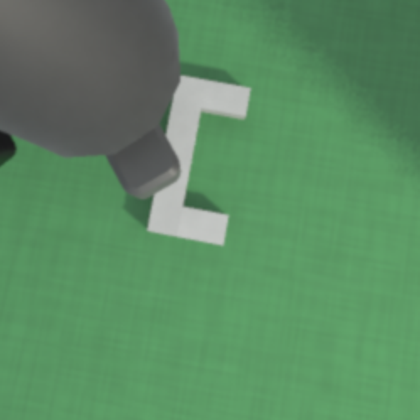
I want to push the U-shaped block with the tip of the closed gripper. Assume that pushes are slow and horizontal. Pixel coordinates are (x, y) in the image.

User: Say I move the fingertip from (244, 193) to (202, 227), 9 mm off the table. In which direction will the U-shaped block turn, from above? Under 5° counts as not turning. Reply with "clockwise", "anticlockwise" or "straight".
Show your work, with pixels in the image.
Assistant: In the image, it goes mostly left.
The center of mass is at (191, 157).
The push's line passes below the center of mass.
Pushing left, below the center of mass, turns it clockwise.
Answer: clockwise
